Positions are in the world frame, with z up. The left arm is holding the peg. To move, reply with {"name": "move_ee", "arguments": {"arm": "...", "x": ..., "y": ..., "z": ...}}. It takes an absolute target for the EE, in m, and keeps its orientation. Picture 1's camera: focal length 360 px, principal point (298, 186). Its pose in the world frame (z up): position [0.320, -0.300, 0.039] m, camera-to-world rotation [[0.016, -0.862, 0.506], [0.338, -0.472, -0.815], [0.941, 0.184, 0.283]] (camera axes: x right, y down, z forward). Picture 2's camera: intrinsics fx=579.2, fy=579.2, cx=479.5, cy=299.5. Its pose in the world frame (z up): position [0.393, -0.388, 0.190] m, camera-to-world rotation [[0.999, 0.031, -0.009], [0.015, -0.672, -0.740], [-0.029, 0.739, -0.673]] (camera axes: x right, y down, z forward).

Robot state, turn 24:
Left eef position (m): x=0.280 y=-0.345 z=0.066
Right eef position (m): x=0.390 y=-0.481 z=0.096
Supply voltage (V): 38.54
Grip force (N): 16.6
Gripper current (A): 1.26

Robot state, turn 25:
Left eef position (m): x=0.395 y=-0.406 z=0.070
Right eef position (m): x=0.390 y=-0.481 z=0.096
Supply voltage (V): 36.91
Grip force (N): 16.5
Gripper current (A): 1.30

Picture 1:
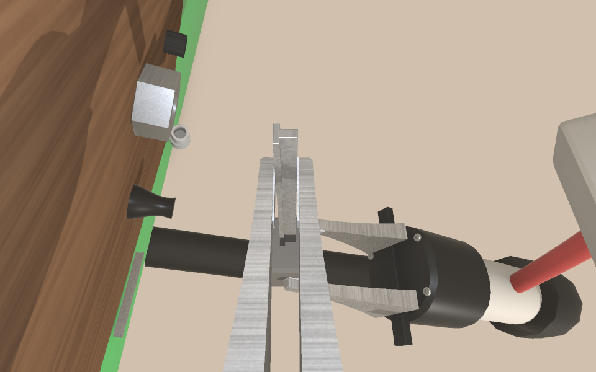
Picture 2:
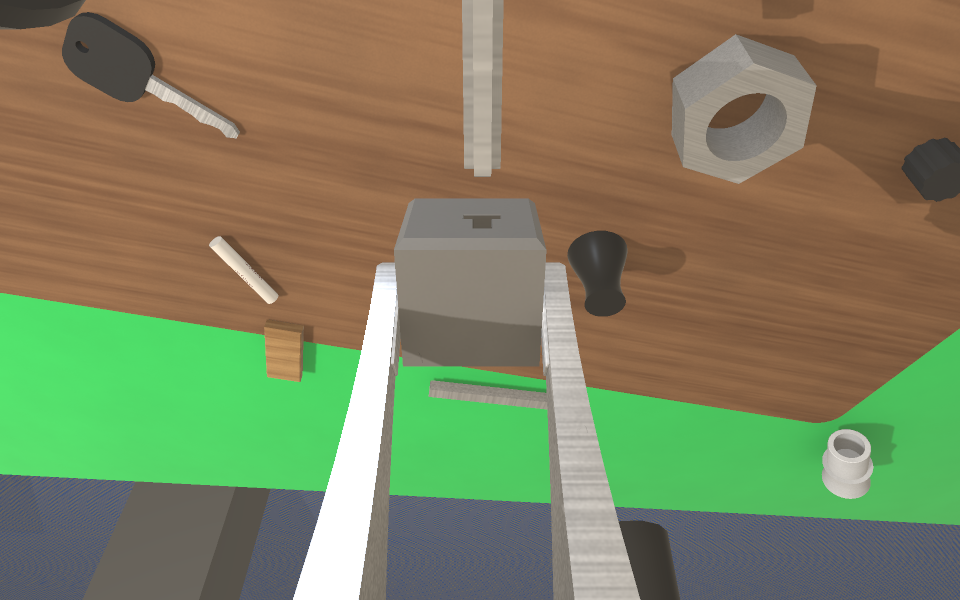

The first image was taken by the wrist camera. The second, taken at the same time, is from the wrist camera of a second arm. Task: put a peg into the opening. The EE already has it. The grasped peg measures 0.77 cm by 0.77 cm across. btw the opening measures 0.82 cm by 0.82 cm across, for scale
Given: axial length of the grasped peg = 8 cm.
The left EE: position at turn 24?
x=0.280 y=-0.345 z=0.066
